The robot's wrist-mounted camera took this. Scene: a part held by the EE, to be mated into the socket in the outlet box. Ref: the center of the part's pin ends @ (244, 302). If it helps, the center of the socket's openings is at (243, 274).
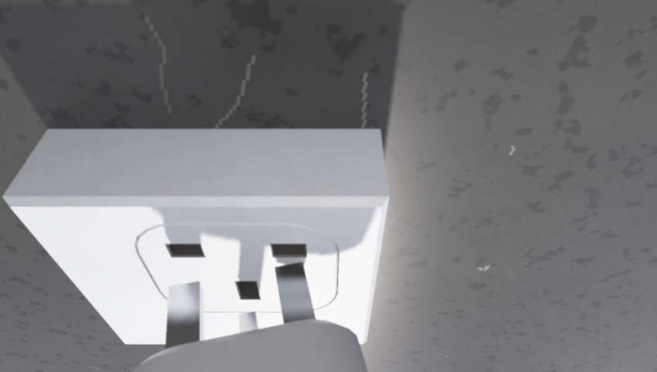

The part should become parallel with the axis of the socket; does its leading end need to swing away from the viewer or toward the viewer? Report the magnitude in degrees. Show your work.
If it were straight, the part would be seen about 63° from end-on
It's seen about 55° from end-on
Its rear end leans 63 - 55 = 8° toward the viewer, so its leading end points away from the viewer
Final answer: Toward, 8°

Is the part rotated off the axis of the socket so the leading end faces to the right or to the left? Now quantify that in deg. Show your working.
Leading end at (244, 302)
10 mm back along its center line: (248, 341)
If it were straight, that would be at (238, 345)
The difference has a component of 9.2 px to the right
At about 4.71 px/mm, that's 9.2 / 4.71 = 2.0 mm
Its rear end leans asin(2.0 / 10) = 12° that way, so its leading end points to the left
Final answer: Left, 12°

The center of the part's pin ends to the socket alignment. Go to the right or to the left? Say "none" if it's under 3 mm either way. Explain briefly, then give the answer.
Leading end at (244, 302), socket at (243, 274)
Gap along the axis ≈ 4.2 mm
Pushed straight in, it lands at (247, 286)
Its miss has a component of 5.2 px to the right
Scale that way ≈ 4.34 px/mm
Offset = 5.2 / 4.34 = 1.2 mm
Final answer: none

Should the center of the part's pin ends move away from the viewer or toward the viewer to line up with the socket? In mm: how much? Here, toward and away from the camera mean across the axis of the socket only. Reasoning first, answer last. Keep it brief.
Leading end at (244, 302), socket at (243, 274)
Gap along the axis ≈ 4.2 mm
Pushed straight in, it lands at (247, 286)
Its miss has a component of 11.5 px away from the viewer
Scale that way ≈ 2.19 px/mm
Offset = 11.5 / 2.19 = 5.3 mm
Final answer: Toward, 5.3 mm

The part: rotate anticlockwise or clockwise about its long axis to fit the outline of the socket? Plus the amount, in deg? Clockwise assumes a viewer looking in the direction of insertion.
0°

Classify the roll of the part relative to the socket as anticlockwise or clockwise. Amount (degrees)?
0°
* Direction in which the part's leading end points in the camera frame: [-0.22, -0.65, 0.73]
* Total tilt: 14°
